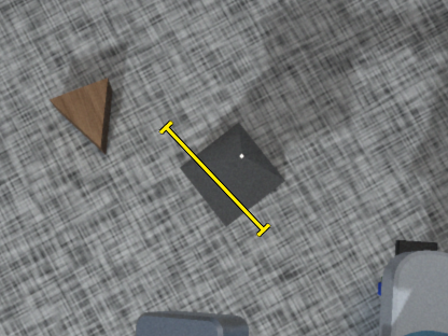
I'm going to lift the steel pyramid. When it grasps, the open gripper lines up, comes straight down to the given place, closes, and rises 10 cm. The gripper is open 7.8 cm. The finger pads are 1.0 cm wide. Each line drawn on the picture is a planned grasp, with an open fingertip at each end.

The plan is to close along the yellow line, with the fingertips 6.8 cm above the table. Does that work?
No.
